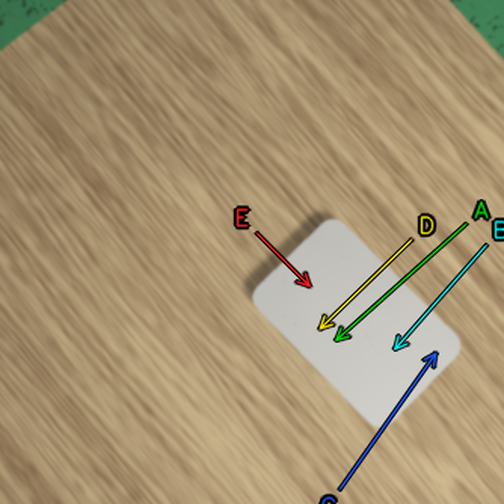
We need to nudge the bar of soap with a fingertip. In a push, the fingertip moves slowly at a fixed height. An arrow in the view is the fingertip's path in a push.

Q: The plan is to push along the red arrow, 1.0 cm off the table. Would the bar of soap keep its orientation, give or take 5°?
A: Yes.
